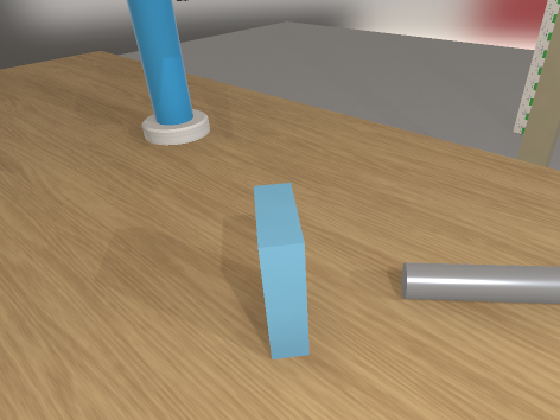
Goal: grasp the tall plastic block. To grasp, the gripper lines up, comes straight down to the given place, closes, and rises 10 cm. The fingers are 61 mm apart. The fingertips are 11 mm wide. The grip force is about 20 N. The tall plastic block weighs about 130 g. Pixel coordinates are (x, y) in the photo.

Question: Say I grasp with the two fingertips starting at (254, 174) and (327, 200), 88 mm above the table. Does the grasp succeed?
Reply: No
